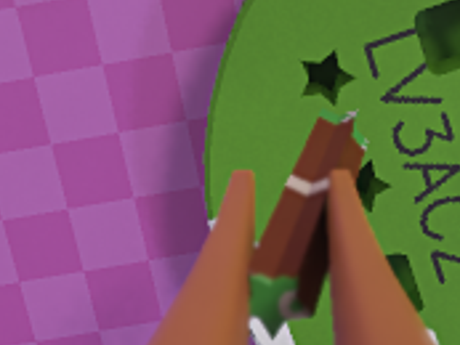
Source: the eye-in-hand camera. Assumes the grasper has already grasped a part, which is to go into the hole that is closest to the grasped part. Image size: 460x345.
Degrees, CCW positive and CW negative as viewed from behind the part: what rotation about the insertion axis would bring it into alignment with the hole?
19°
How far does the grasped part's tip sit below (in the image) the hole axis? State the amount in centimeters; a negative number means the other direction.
0.0
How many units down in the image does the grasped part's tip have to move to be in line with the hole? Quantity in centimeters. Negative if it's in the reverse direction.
0.0
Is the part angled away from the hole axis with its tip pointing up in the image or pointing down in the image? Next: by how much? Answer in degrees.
3° up
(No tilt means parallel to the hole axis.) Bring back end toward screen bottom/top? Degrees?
Toward screen top, 3°
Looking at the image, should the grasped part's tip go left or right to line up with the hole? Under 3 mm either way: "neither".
neither
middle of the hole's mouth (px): (325, 78)
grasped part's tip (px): (340, 131)
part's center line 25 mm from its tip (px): (314, 195)
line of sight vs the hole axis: 11°
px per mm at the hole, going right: 6.0
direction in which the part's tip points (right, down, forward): [0.15, -0.38, 0.91]
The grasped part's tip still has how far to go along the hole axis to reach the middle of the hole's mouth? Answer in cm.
Hard to tell when looking along the axis: probably 3 to 5 cm. A side view would settle it.
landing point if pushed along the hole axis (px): (330, 77)
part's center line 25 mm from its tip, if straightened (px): (349, 183)
